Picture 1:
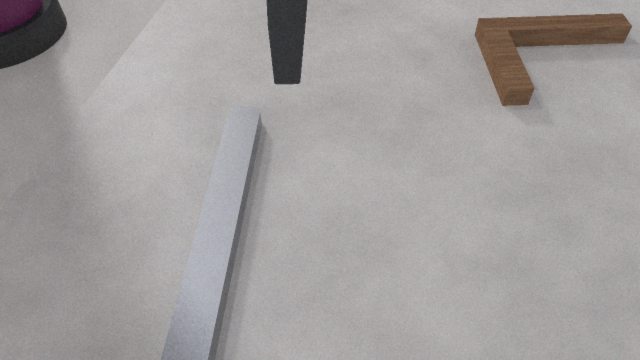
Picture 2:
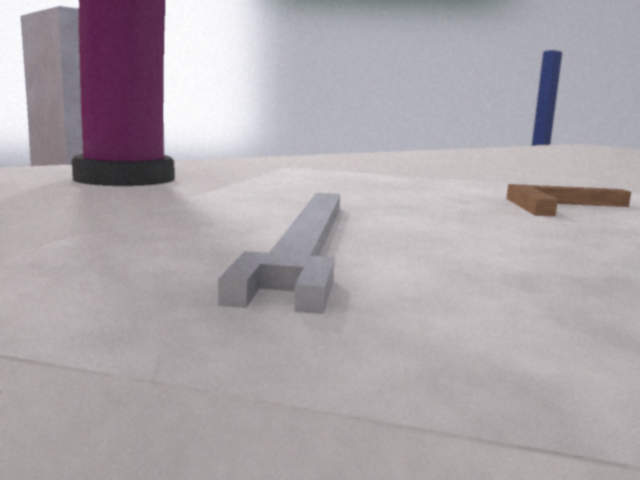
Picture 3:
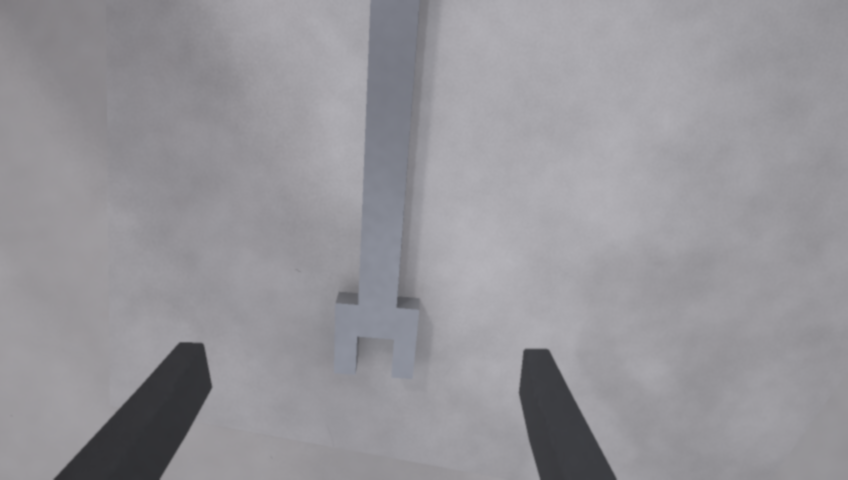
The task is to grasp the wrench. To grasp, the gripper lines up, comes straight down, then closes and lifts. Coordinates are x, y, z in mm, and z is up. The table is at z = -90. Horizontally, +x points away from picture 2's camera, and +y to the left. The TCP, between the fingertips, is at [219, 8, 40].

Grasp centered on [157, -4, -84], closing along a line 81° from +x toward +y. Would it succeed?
No.
